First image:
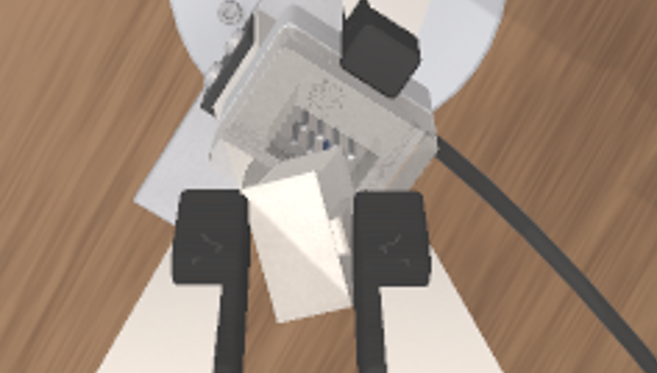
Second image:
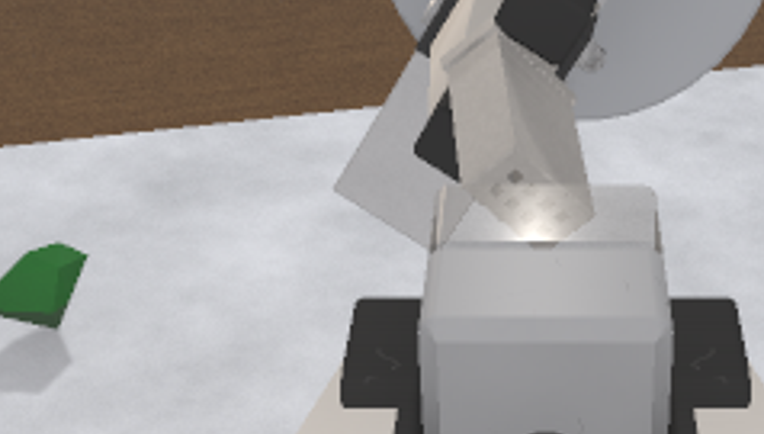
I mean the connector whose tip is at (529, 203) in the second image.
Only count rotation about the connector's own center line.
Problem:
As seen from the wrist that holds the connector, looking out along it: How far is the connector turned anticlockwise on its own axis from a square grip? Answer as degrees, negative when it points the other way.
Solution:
16
